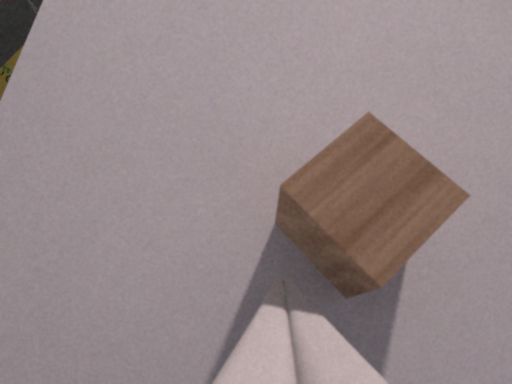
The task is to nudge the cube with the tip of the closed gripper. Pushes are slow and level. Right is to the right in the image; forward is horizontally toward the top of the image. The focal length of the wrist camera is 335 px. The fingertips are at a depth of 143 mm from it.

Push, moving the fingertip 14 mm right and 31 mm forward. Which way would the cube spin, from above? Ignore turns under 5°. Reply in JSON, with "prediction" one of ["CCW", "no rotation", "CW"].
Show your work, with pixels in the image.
The push goes from (283, 280) to (311, 211).
In the image, it goes mostly up.
The center of mass is at (356, 211). Projected to the push's height, it's at (350, 218).
The push's line passes left of the center of mass.
Pushing up, left of the center of mass, turns it clockwise.
Answer: {"prediction": "CW"}
